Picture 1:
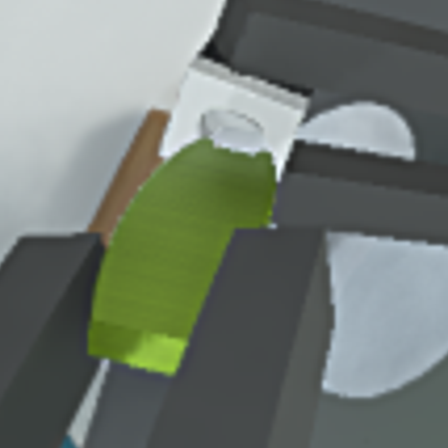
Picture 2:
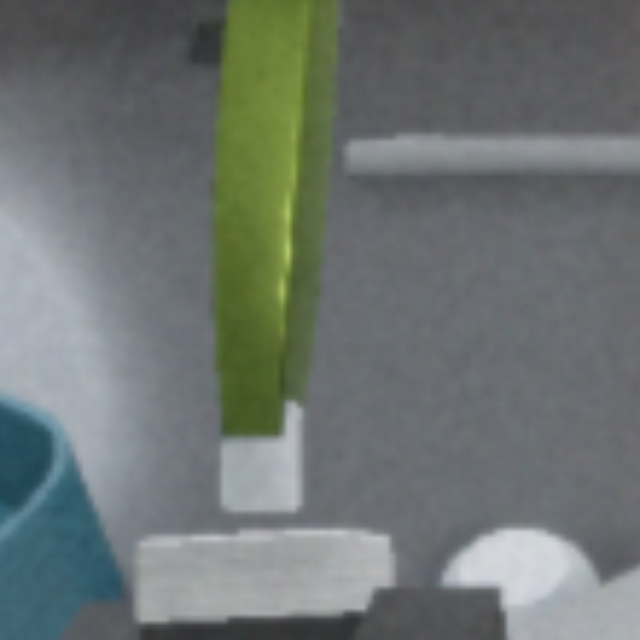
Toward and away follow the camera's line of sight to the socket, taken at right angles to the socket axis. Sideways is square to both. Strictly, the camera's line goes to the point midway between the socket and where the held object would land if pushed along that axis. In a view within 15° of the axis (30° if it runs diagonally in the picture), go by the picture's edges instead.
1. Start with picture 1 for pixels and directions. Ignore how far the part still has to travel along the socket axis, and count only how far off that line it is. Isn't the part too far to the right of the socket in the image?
Yes

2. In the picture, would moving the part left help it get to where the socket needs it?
Yes

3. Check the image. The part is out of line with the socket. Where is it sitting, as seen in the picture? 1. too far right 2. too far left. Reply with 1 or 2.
1

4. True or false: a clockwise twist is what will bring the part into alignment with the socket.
True

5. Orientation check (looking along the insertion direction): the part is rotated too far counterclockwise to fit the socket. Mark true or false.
True

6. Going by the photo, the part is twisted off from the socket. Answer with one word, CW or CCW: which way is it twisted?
CCW

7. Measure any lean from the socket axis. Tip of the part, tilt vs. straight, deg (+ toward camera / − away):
-2.5°

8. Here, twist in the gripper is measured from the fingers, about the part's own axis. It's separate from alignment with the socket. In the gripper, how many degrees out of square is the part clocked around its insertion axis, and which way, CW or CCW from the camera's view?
16.4° CW
